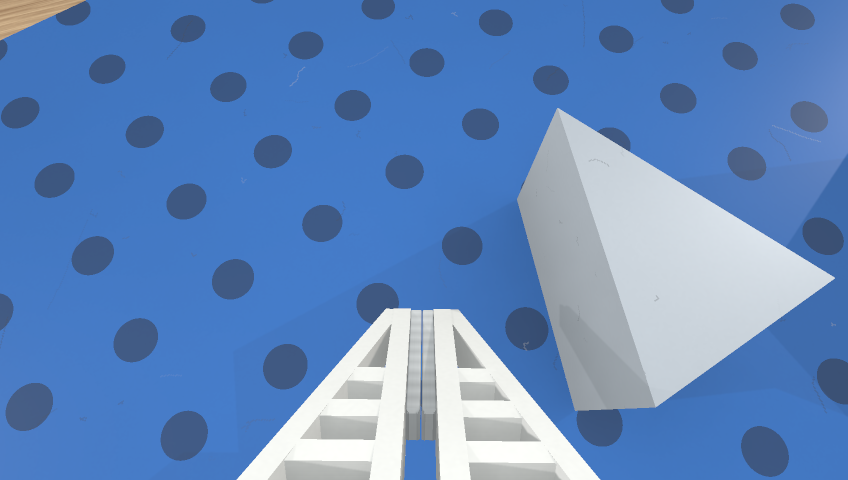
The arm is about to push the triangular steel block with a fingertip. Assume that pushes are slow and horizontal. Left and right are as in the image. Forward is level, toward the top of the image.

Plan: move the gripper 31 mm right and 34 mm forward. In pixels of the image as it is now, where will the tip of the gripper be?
[567, 166]

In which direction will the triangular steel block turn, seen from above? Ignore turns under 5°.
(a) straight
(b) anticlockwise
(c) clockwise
c
